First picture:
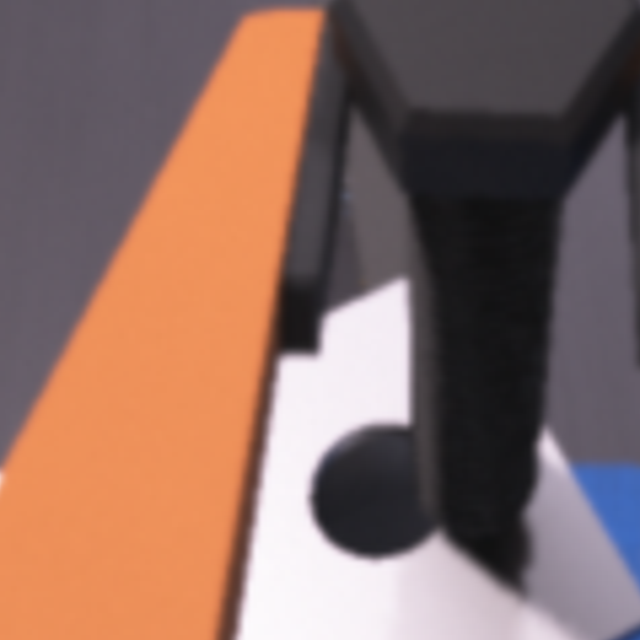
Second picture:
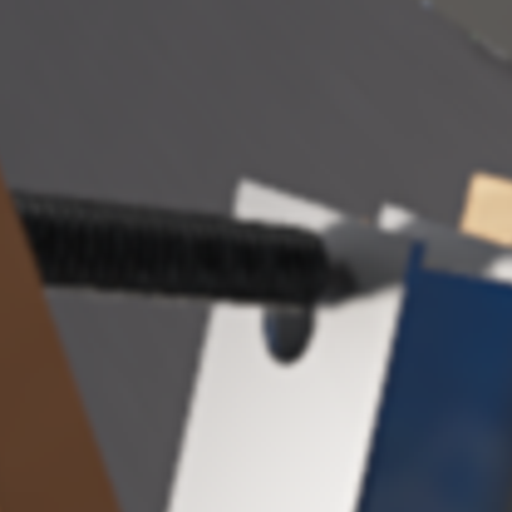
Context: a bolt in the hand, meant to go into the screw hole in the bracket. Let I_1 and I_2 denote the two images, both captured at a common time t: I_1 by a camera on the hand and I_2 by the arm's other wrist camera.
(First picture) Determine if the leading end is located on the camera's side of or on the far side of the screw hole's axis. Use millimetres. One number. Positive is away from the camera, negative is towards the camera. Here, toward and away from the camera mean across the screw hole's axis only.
-1.5

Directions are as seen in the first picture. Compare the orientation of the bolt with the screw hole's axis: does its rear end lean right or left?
right

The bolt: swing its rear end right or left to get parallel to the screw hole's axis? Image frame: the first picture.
left

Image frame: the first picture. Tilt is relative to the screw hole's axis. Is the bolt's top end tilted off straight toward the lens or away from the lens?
Toward the lens, 10 degrees.

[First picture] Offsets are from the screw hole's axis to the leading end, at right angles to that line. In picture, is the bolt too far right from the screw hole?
Yes
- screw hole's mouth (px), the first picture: (380, 489)
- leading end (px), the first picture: (474, 471)
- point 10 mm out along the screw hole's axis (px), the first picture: (372, 425)
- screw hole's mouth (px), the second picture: (288, 318)
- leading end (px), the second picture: (301, 268)
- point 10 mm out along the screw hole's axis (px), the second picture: (227, 309)
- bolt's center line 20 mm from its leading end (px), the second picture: (188, 256)
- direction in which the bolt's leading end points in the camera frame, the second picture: [0.86, 0.13, 0.50]
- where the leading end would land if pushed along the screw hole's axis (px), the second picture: (318, 271)
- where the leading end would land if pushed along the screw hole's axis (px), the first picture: (476, 488)

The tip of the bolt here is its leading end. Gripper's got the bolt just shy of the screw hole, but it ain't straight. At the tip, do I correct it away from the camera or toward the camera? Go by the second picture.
Toward
